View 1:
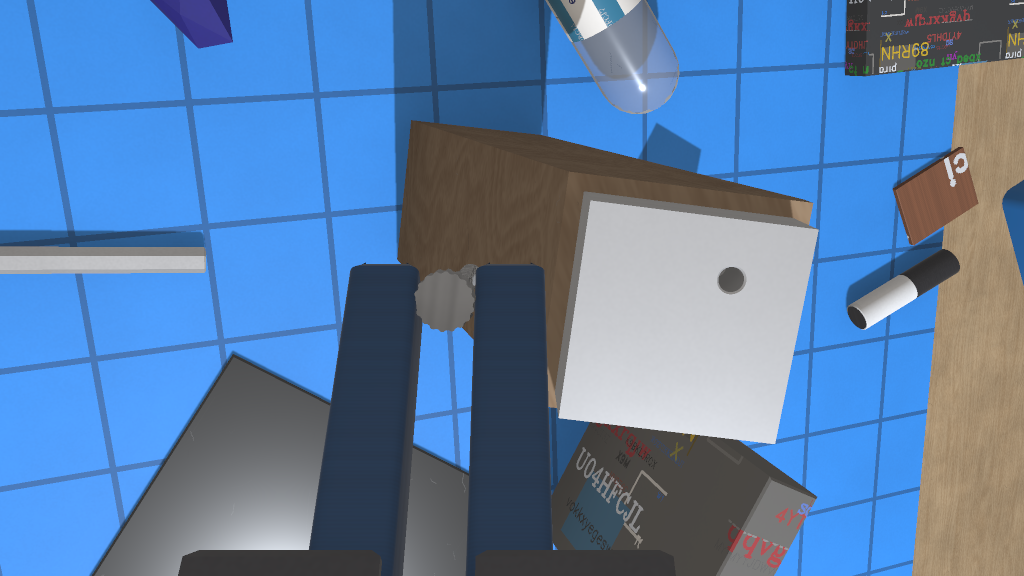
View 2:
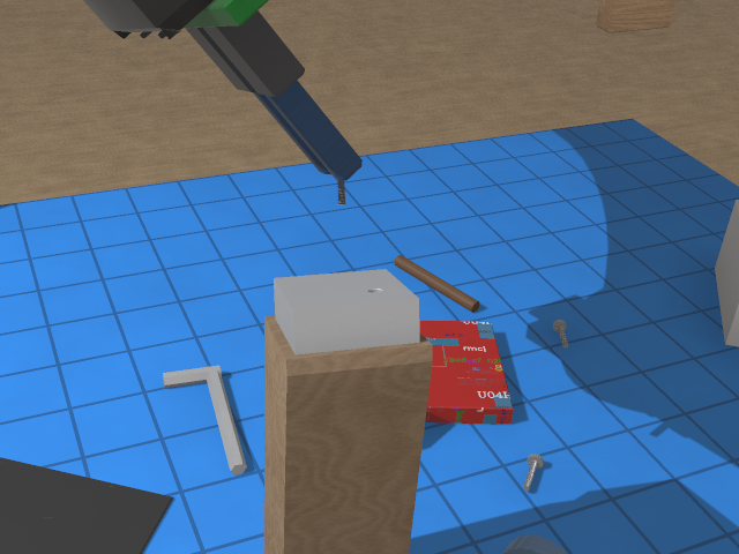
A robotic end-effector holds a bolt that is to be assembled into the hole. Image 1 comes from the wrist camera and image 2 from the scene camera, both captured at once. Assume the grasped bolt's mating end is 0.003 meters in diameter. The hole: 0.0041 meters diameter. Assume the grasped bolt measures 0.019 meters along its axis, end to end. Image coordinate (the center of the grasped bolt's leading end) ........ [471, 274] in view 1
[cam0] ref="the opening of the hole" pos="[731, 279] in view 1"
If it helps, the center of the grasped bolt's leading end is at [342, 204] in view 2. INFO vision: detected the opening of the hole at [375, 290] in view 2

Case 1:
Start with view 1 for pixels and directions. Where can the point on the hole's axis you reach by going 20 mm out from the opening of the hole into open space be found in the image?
[766, 310]

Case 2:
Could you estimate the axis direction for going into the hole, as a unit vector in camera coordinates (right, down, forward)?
[0.00, -0.21, 0.98]

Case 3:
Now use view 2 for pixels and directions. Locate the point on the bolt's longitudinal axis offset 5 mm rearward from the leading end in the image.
[341, 189]

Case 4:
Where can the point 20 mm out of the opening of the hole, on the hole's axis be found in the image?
[374, 223]

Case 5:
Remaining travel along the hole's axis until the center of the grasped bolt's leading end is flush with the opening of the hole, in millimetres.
18.5 mm

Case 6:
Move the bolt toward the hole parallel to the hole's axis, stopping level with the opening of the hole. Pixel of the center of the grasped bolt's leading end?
[343, 259]

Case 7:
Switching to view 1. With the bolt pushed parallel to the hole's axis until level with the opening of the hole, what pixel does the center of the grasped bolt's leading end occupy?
[476, 250]

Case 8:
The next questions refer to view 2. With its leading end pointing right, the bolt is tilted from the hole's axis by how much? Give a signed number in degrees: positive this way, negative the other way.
1

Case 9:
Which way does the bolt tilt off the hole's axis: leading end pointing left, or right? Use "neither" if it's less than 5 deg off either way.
neither

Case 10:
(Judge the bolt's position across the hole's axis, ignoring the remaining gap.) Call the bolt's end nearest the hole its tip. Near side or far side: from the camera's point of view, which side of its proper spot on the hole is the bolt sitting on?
Far side

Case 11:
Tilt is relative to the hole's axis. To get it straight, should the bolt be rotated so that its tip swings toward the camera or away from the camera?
Away from the camera

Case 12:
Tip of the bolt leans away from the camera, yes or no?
No

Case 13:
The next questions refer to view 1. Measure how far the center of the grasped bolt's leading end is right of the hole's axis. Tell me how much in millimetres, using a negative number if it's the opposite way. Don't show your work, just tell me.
-40.3

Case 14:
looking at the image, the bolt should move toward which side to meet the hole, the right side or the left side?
the right side
